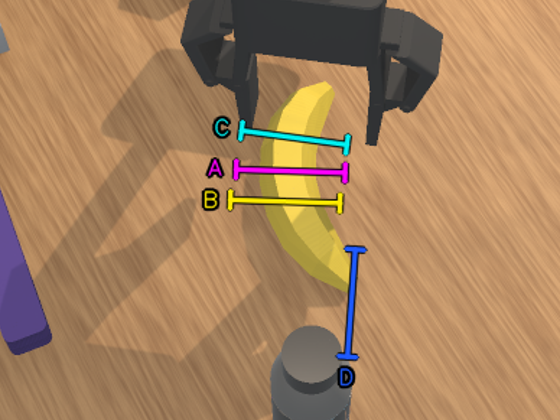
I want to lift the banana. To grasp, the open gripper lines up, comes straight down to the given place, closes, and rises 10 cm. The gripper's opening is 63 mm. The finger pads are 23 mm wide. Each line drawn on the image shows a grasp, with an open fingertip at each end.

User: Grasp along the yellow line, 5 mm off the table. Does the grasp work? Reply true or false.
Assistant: true
